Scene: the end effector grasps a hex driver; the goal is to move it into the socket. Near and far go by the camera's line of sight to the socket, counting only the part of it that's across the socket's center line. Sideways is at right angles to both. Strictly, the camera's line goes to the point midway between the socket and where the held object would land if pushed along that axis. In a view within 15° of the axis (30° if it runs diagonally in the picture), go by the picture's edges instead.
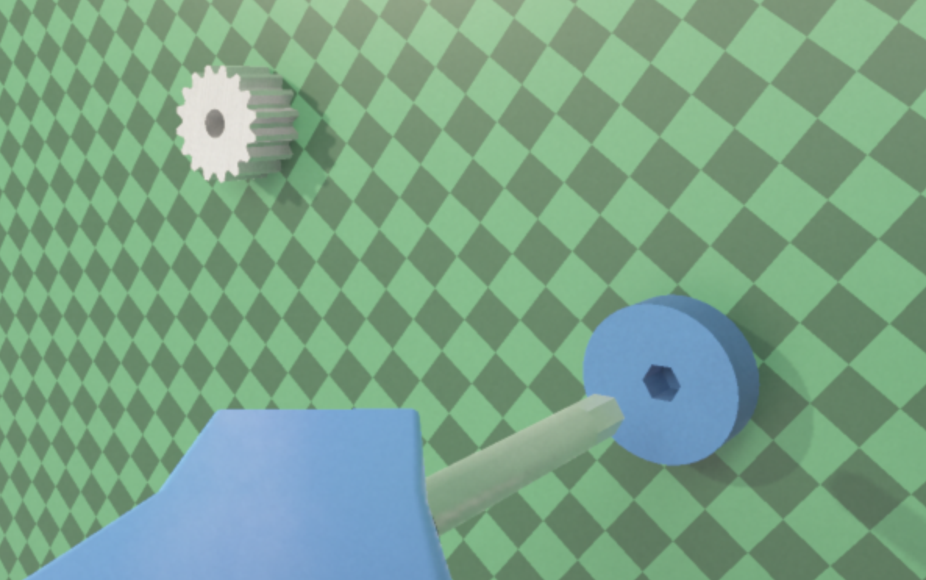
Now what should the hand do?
It's lined up and straight, so guide it straight in.

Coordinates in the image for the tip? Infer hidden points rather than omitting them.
(605, 413)

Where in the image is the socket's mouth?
(661, 383)

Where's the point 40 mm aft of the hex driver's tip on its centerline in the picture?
(470, 486)

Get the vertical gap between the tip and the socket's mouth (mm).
22.1 mm

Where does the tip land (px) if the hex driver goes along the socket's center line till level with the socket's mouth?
(661, 383)

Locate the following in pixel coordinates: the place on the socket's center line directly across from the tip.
(605, 413)
